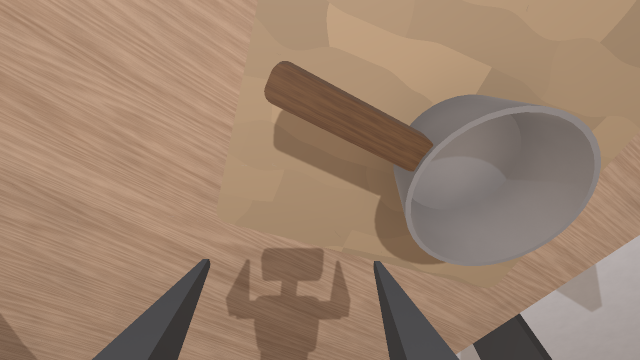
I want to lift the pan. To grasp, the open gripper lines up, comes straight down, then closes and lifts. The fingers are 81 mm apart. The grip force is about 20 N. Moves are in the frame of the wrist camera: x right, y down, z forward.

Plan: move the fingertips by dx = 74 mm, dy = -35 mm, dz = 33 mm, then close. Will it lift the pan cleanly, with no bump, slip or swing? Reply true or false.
false

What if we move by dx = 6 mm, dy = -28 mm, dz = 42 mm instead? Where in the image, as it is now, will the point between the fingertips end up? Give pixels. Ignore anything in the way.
[307, 200]

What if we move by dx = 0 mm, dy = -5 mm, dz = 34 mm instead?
[297, 238]
